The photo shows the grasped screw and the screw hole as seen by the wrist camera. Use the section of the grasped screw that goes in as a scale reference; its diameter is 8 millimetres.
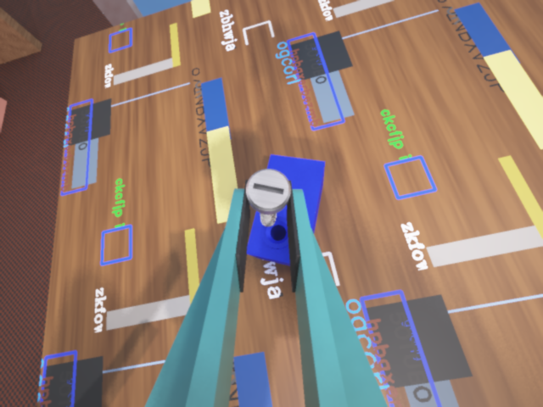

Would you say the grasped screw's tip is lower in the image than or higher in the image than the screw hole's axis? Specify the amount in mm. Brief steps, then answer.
Tip at [268, 219], screw hole at [277, 232]
Gap along the axis ≈ 0.8 mm
Pushed straight in, it lands at [268, 220]
Its miss has a component of 12.1 px up in the image
Scale that way ≈ 1.84 px/mm
Offset = 12.1 / 1.84 = 6.6 mm
Answer: higher, 6.6 mm

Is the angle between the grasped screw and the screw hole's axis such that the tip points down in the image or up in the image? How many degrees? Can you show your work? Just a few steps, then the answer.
Tip at [268, 219]
50 mm back along its center line: [268, 190]
If it were straight, that would be at [242, 186]
The difference has a component of 4.3 px down in the image
At about 2.72 px/mm, that's 4.3 / 2.72 = 1.6 mm
Its rear end leans asin(1.6 / 50) = 2° that way, so its tip points up in the image
Answer: up, 2°

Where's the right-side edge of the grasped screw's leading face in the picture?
[275, 219]

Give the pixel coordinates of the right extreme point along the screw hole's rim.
[285, 231]

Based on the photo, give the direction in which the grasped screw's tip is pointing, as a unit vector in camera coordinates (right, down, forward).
[-0.01, 0.27, 0.96]

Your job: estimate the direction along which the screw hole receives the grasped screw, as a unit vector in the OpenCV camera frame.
[0.17, 0.29, 0.94]
